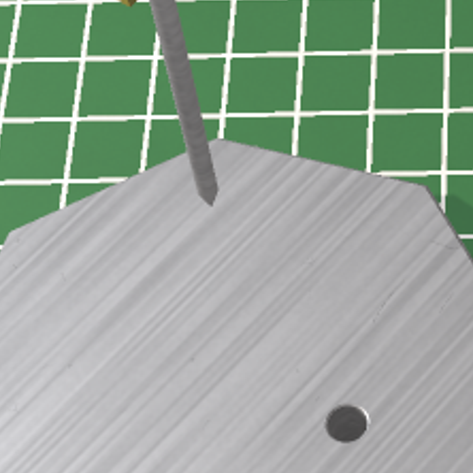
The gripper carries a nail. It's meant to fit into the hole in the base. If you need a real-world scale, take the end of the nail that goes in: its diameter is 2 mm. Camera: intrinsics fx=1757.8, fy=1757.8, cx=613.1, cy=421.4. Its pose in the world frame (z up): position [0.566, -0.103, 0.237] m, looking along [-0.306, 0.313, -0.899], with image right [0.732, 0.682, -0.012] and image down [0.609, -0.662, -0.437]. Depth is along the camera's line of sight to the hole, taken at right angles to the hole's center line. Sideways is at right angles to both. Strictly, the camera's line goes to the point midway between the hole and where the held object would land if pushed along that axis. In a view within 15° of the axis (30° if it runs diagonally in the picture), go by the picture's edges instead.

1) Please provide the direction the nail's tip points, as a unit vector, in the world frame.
[-0.13, -0.02, -0.99]

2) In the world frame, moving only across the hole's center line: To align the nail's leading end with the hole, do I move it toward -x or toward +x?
+x

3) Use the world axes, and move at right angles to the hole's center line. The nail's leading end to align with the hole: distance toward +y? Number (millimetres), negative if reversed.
+2

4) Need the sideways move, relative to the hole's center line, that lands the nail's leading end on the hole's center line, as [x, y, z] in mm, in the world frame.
[8.2, 2.2, 0.0]

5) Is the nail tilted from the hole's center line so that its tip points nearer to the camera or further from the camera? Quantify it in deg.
Further, 6°

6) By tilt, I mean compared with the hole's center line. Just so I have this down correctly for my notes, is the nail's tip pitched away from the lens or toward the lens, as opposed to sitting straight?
Away

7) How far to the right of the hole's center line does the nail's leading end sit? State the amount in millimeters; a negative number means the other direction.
-5

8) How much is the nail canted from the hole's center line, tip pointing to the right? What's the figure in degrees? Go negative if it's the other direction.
-4

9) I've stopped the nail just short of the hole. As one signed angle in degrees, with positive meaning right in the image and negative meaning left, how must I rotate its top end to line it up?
-4°

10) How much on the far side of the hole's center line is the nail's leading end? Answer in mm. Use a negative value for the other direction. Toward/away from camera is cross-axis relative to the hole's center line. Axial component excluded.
+6

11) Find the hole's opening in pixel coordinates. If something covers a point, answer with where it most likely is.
[347, 423]

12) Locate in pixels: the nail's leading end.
[211, 204]

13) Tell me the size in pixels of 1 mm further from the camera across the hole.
7.6

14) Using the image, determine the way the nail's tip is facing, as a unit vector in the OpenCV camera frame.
[-0.10, 0.37, 0.93]

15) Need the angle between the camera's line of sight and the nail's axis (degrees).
29°

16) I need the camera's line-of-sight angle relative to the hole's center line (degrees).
27°

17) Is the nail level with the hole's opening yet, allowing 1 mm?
No

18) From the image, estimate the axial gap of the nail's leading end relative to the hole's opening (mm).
40 mm

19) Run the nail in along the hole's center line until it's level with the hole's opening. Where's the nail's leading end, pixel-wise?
[285, 393]
